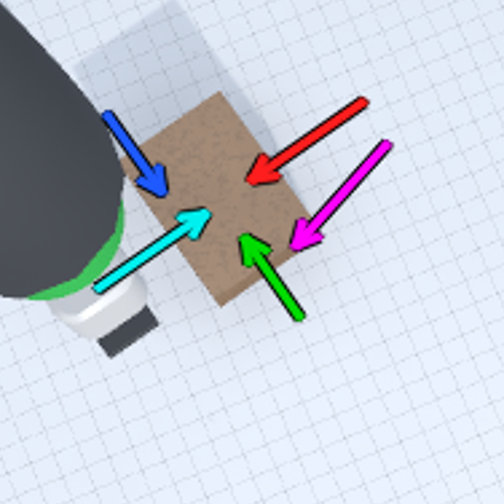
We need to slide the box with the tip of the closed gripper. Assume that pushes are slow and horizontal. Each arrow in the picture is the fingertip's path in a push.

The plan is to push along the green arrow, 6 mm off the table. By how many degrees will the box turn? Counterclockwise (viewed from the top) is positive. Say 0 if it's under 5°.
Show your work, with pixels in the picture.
The push goes from (299, 316) to (245, 239).
In the picture, it goes mostly up.
The center of mass is at (220, 199).
The push's line passes through the center of mass.
Pushing up, through the center of mass, slides it with almost no turn.
Answer: 0
